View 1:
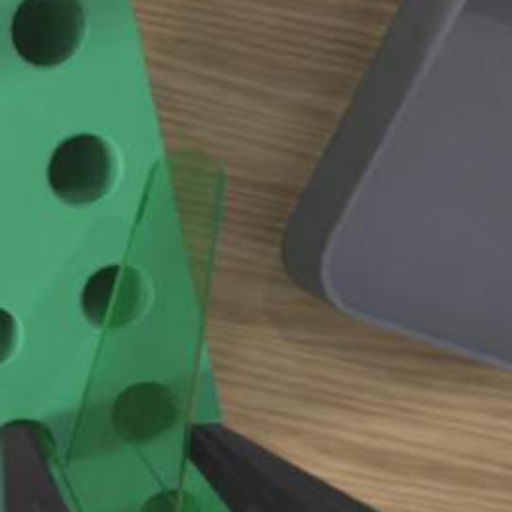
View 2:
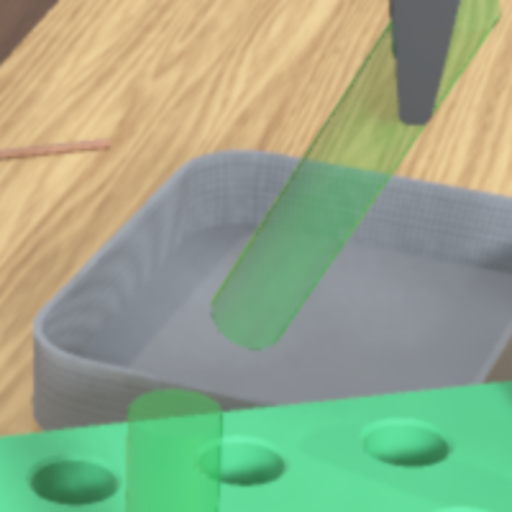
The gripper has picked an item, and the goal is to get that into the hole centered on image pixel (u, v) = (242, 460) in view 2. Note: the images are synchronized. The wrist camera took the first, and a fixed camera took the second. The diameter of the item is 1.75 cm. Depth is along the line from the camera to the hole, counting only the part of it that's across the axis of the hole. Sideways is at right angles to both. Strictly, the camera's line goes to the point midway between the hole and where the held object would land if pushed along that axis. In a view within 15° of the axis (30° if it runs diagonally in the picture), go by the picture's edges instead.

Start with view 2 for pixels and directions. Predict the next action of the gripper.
Tilt the item's rear end 20 degrees to the left and 25 degrees further from the camera, pivoting on its leading end. Move the item 1 mm to the right and 17 mm nearer to the camera. Then guide it straight in.
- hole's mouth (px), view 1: (84, 170)
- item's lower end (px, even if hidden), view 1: (185, 181)
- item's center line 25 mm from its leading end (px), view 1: (173, 234)
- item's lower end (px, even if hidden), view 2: (245, 319)
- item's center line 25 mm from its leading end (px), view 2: (287, 256)
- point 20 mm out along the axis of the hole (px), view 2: (245, 383)
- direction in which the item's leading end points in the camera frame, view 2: [-0.26, 0.58, 0.77]
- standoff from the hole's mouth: 27 mm
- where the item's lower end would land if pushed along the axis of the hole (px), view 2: (240, 422)
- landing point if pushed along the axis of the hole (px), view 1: (146, 166)
